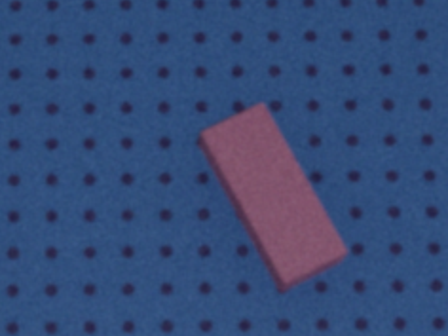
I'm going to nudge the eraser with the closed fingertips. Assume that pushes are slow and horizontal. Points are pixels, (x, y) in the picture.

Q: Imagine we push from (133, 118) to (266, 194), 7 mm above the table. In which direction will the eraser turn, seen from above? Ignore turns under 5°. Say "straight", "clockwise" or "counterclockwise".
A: clockwise
